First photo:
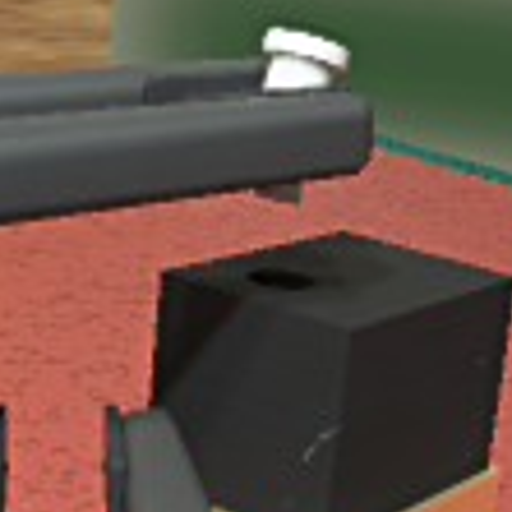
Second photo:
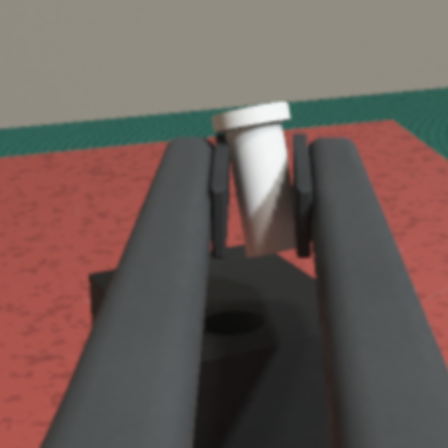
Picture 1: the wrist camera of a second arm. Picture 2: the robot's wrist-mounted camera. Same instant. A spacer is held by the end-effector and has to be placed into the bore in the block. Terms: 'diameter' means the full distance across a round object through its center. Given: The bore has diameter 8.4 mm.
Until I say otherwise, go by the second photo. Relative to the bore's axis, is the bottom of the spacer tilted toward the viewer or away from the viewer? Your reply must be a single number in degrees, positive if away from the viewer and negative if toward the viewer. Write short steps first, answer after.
If it were straight, the spacer would be seen about 71° from end-on
It's seen about 87° from end-on
Its top leans 87 - 71 = 16° away from the viewer, so its bottom points toward the viewer
=> -16
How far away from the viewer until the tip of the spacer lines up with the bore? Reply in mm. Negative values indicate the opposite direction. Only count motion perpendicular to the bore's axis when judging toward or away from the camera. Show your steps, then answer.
The second photo: bottom at x=275, y=251, bore at x=232, y=322
The first photo: bottom at x=268, y=197, bore at x=281, y=279
Let g be the gap along the axis, d the offset away from the second photo's camera, and s the offset to the right in the second photo
s ≈ 5.8 mm
In the second photo it looks 8.2 mm out along the axis: 0.93 g + 0.37 d - 0.01 s = 8.2
In the first photo it looks -2.4 mm across the axis (right is positive): 0.85 d + 0.52 s = -2.4
Solving: g = 11.4 mm, d = -6.4 mm
=> +6.4
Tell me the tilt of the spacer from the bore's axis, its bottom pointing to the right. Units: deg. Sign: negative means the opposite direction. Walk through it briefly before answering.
Bottom at x=275, y=251
10 mm back along its center line: x=260, y=170
If it were straight, that would be at x=271, y=172
The difference has a component of 10.6 px to the left
At about 8.07 px/mm, that's 10.6 / 8.07 = 1.3 mm
Its top leans asin(1.3 / 10) = 7° that way, so its bottom points to the right
=> +7
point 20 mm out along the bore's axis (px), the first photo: x=298, y=110
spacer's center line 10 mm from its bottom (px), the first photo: x=291, y=110
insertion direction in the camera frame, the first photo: [-0.07, 0.97, 0.23]
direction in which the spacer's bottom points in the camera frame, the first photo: [-0.27, 0.96, 0.00]
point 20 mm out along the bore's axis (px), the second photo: x=224, y=171
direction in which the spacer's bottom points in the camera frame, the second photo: [0.18, 0.97, -0.15]
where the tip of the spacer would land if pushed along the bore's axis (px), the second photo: x=279, y=339
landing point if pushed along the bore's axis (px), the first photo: x=258, y=296
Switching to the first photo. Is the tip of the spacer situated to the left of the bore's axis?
yes
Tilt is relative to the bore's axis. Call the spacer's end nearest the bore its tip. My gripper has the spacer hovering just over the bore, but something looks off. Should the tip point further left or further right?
Further right.
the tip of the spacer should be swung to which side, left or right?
right
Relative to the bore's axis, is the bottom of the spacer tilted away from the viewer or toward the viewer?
toward
